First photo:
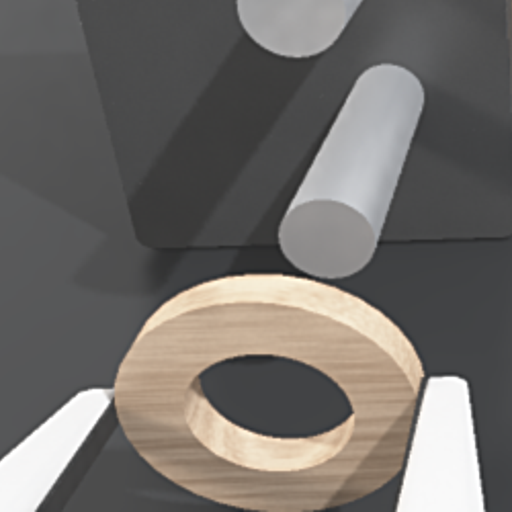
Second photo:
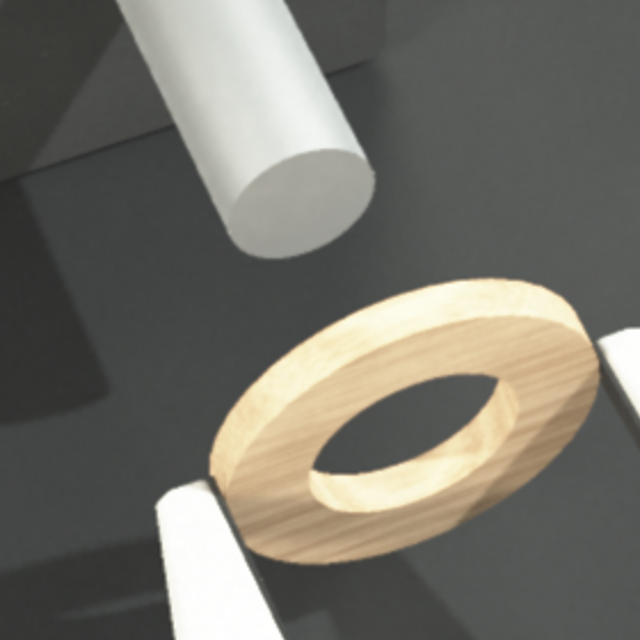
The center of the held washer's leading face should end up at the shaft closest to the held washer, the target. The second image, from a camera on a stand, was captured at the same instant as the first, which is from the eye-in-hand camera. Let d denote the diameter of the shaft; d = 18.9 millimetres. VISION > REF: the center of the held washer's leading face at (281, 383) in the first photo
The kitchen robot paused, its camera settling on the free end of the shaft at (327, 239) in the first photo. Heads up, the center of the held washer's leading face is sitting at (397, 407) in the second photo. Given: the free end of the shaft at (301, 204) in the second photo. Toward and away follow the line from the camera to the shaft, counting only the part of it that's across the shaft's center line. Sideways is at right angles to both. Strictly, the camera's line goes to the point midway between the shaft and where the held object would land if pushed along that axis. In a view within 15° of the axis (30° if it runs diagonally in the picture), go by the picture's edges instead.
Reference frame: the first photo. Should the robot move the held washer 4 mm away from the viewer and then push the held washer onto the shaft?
Not yet. That move goes the wrong way. Tilt the held washer's back end 3 deg toward the viewer, pivoting on its leading end. Move the held washer 4 mm toward the viewer. Then slide it straight on.
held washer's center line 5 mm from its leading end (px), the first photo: (270, 412)
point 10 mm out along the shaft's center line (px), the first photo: (311, 275)
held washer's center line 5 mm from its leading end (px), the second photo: (413, 441)
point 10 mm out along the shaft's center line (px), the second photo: (332, 264)
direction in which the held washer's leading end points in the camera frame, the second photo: [-0.38, -0.79, 0.48]
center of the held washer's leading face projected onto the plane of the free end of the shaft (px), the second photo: (307, 227)
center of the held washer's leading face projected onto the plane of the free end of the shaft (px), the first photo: (332, 259)
